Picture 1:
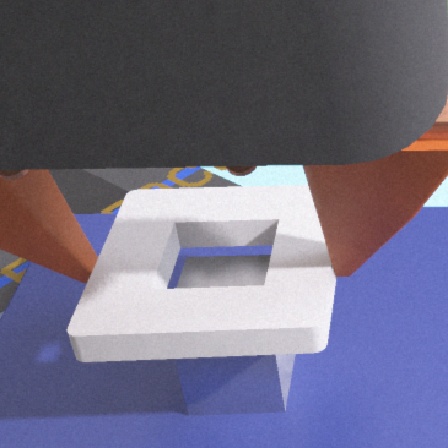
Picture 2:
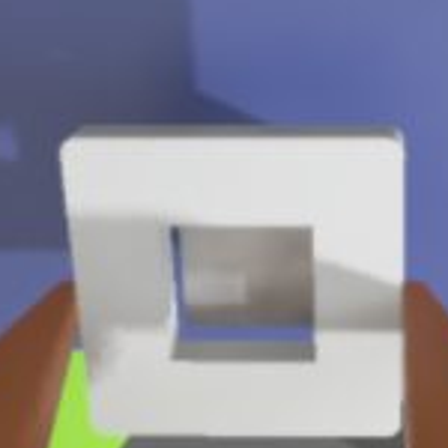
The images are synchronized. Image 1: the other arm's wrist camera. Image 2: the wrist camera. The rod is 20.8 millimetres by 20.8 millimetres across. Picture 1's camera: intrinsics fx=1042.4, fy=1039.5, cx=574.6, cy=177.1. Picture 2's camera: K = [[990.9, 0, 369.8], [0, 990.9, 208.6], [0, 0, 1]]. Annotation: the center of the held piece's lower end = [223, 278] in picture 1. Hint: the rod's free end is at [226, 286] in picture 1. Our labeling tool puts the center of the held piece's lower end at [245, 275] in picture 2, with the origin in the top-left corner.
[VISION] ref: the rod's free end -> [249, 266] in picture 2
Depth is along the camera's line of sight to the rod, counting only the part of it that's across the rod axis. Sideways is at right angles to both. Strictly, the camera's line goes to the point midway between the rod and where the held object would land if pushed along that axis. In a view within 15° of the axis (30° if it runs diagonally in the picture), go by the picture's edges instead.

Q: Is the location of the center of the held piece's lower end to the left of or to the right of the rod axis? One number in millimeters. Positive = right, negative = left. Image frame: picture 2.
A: -0.1
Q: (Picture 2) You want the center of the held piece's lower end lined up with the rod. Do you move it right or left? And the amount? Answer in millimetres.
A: 0.1 mm right
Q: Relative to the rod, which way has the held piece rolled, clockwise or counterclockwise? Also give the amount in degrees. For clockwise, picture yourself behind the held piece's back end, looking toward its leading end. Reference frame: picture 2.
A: 0°
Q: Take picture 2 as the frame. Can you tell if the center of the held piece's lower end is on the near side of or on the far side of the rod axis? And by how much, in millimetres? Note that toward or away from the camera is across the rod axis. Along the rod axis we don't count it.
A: 0.6 mm to the far side
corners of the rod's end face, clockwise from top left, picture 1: [186, 256], [282, 254], [269, 317], [165, 320]
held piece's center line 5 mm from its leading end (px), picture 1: [219, 260]
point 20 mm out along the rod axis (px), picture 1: [212, 211]
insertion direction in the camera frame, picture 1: [-0.04, 0.82, 0.57]
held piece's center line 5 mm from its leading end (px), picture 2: [241, 289]
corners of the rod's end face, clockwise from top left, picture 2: [177, 203], [314, 203], [317, 326], [186, 326]
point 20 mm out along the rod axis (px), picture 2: [231, 324]
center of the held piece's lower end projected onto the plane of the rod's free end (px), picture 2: [247, 269]
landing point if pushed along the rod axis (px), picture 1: [224, 287]
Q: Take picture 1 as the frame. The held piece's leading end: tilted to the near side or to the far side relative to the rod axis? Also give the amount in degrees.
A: 0°
